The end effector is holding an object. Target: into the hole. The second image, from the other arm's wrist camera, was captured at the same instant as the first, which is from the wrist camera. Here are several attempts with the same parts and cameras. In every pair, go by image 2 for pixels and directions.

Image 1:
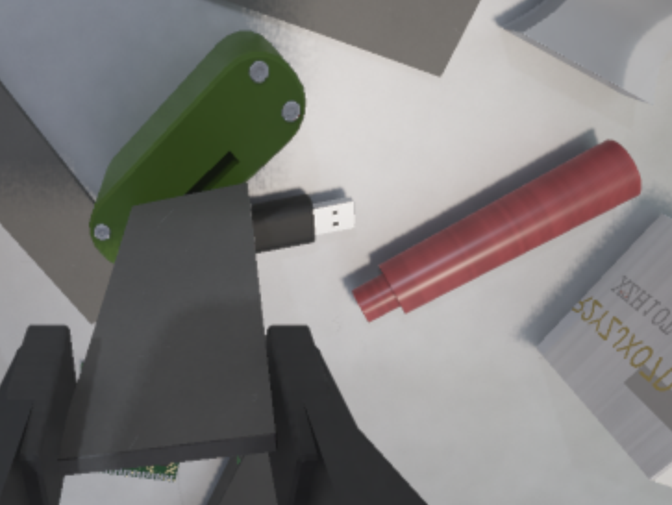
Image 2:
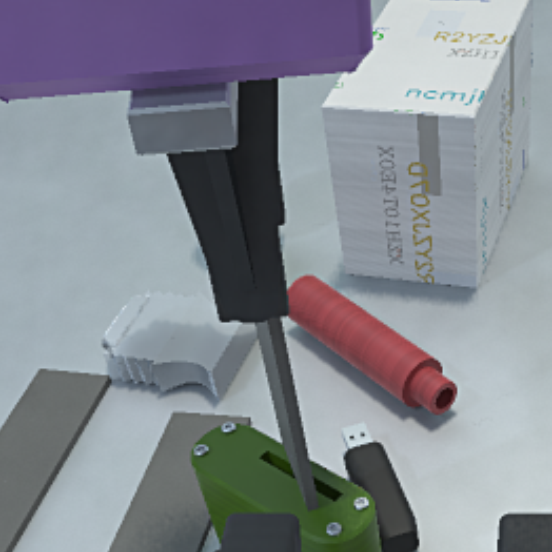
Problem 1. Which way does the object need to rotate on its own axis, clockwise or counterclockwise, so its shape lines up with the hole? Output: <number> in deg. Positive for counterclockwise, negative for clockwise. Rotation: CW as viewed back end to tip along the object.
32

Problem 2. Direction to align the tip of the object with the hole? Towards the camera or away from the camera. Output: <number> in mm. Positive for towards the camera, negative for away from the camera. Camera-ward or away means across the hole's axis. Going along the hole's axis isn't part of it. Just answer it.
0

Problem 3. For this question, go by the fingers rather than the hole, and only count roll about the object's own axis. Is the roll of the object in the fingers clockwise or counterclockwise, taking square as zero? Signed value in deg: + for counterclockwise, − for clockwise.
13

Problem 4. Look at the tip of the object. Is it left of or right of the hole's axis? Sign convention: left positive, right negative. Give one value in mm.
0
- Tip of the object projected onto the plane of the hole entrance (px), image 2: [300, 475]

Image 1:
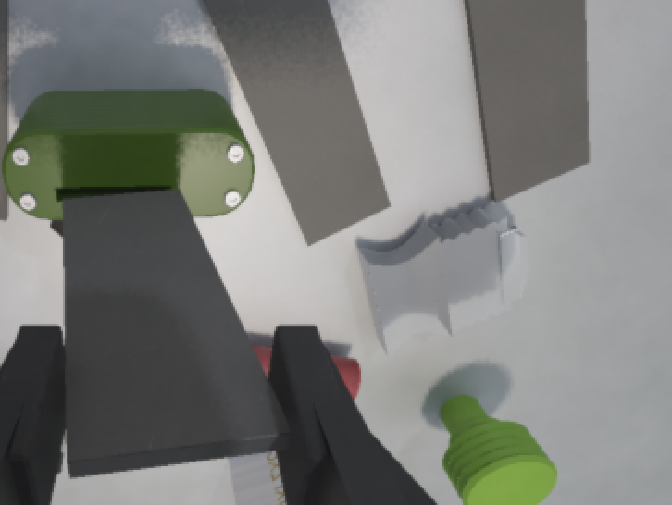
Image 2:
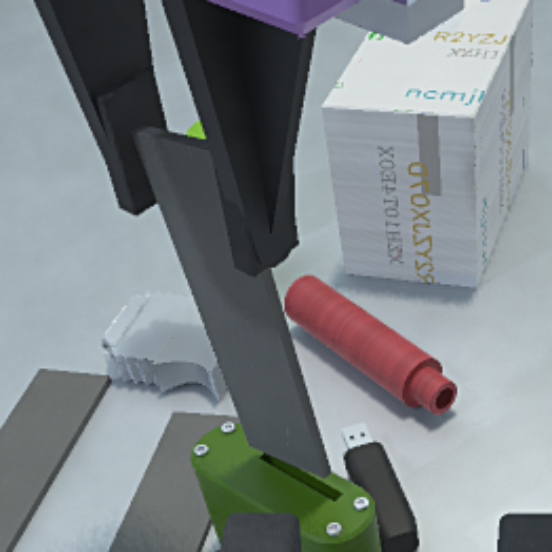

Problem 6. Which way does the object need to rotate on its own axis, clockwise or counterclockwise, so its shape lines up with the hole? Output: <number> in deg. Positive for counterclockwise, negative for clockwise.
-2

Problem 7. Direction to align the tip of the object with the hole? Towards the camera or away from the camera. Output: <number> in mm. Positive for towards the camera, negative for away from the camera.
1

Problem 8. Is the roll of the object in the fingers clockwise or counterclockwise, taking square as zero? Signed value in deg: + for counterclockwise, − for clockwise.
2

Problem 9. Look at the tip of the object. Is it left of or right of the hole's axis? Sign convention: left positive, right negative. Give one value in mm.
2
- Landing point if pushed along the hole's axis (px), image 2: [293, 473]

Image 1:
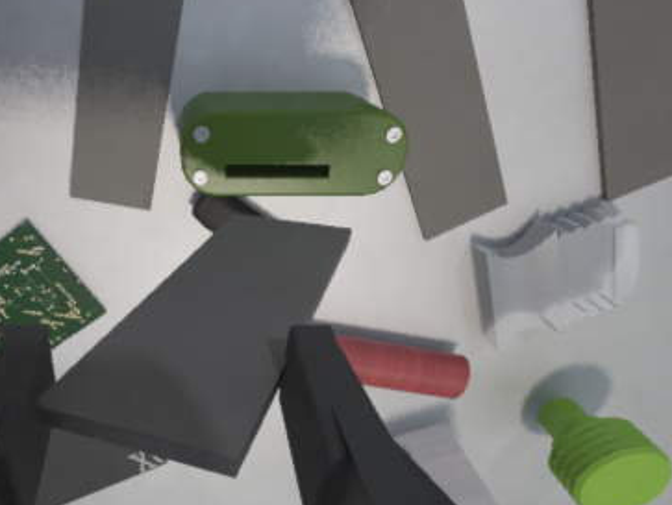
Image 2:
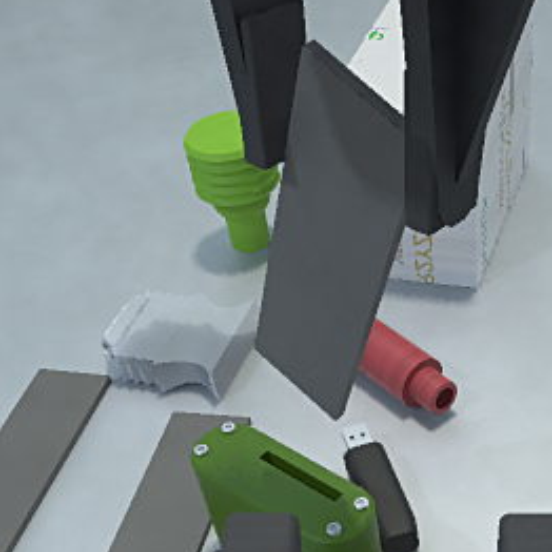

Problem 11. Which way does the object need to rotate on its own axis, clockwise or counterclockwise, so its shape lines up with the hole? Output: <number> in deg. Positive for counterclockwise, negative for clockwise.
0

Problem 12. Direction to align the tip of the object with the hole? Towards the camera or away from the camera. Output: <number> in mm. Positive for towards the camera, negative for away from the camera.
3

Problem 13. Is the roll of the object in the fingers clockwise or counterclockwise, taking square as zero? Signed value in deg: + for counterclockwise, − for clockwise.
0

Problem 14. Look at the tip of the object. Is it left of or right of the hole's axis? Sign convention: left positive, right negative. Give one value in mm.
-5
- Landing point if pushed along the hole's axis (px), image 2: [315, 464]

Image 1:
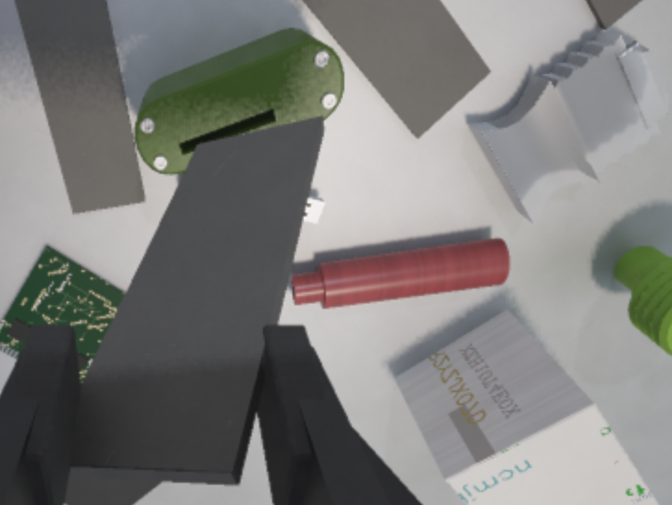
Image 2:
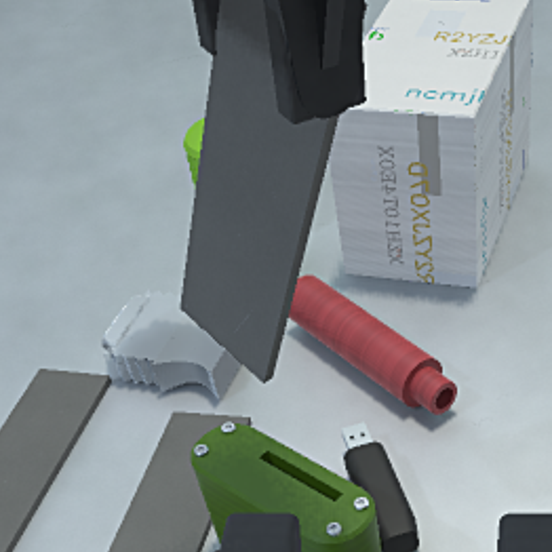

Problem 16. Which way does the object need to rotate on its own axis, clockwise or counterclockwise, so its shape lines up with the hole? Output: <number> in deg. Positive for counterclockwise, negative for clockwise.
1

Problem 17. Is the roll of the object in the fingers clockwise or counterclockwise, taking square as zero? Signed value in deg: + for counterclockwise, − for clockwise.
22

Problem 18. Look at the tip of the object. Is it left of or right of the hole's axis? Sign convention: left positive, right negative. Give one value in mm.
10
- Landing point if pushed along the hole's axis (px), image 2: [263, 481]

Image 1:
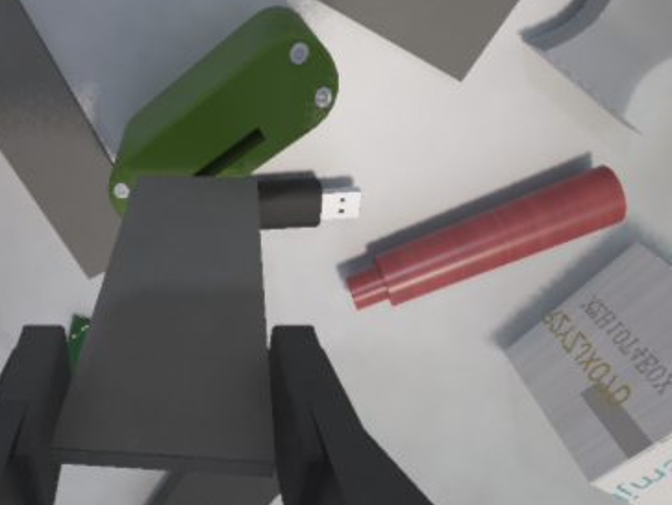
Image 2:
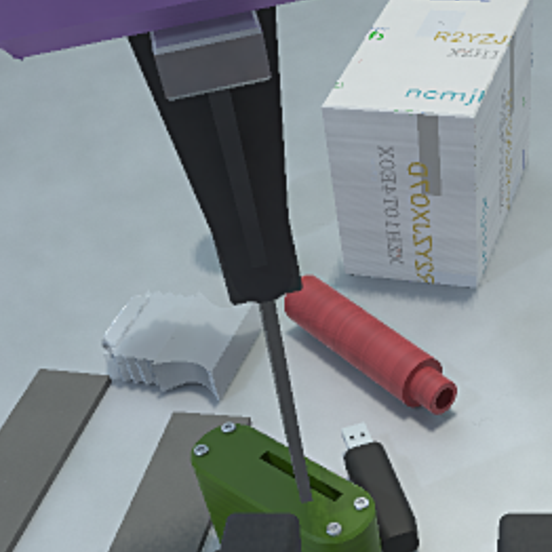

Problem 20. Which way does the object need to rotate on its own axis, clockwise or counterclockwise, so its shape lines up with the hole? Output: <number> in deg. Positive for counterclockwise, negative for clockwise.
38

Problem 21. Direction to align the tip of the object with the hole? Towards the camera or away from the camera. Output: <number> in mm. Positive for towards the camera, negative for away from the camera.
-4

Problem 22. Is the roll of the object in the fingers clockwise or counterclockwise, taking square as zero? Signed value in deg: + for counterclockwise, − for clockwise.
0

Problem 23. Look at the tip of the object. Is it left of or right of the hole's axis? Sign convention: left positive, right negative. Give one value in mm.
0
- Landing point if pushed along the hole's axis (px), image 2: [302, 485]

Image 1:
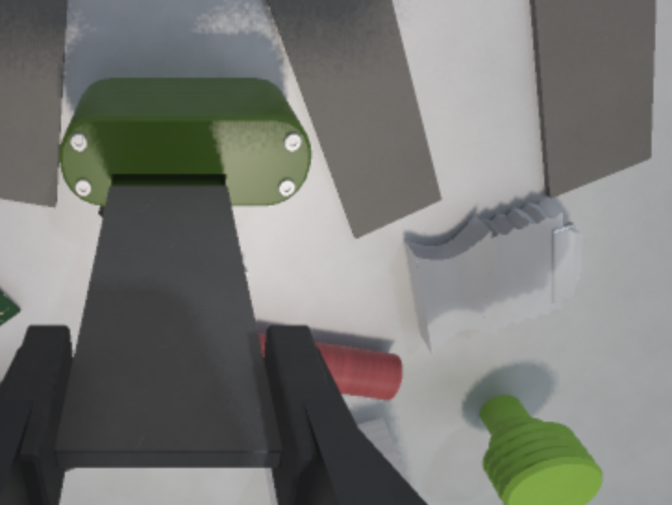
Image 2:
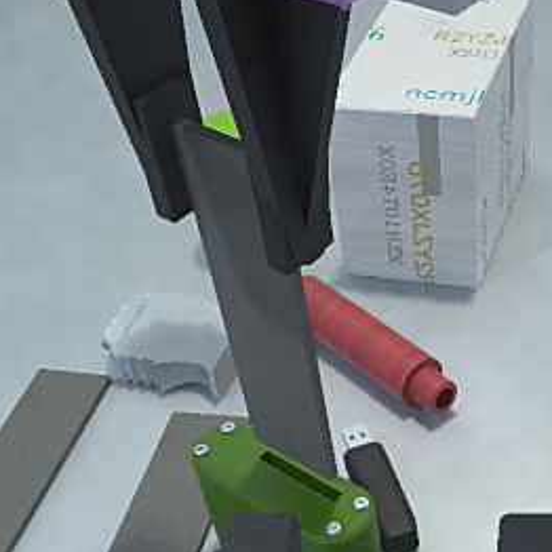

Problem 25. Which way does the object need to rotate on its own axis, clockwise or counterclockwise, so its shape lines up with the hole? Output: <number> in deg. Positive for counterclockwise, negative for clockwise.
0

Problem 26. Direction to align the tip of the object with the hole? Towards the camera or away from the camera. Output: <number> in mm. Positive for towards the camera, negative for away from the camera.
0

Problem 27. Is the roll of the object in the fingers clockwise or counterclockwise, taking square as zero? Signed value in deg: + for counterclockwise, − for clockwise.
0

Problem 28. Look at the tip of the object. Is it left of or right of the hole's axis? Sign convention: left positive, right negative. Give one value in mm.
0
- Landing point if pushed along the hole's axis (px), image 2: [300, 475]
